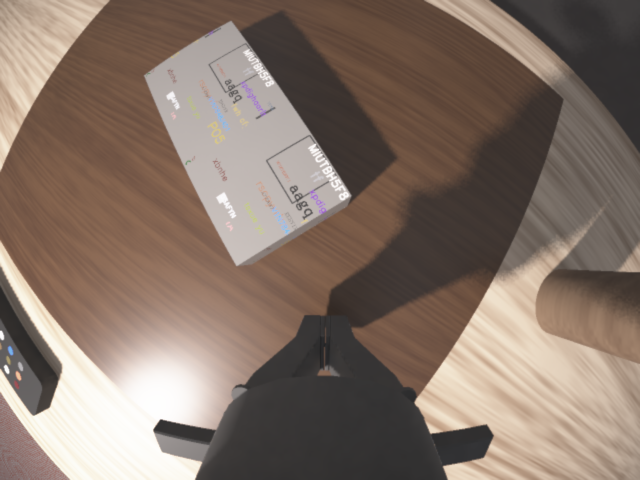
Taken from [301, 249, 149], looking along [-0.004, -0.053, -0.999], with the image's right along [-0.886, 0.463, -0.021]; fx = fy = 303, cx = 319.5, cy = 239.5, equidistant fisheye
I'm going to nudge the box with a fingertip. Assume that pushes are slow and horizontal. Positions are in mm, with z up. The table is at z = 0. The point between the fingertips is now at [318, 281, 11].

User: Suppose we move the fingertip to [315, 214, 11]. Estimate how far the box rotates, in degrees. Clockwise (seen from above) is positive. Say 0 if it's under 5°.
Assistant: 0

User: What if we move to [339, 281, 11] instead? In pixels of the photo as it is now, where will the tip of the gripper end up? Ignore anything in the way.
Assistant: [285, 350]
